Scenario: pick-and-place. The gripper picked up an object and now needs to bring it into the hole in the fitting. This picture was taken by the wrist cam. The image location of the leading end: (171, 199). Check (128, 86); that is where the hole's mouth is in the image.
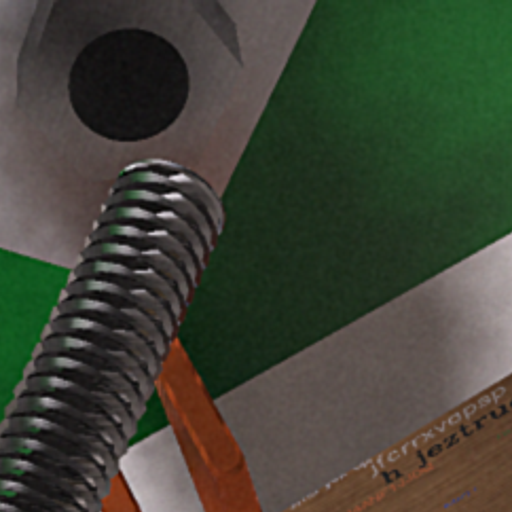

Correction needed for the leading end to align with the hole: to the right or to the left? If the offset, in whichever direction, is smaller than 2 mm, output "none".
Left

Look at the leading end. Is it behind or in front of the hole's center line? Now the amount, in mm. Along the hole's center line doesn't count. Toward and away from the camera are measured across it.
4.7 mm behind

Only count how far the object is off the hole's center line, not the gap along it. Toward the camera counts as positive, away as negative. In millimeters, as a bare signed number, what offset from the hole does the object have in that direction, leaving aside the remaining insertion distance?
-4.7

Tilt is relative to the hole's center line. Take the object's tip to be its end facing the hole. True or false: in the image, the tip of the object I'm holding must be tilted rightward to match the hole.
False

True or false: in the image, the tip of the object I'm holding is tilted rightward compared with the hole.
True

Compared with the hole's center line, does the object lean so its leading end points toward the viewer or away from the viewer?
Toward

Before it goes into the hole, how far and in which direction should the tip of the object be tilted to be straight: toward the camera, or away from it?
16.3° away from the camera
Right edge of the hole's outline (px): (189, 80)
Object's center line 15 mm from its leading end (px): (107, 340)
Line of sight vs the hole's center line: 28.3 deg
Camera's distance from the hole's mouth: 14.3 cm
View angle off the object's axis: 52.4 deg
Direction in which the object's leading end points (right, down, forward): [0.35, -0.85, 0.39]
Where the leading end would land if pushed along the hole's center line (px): (164, 132)
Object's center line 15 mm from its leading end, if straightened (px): (182, 306)
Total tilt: 28.7 deg
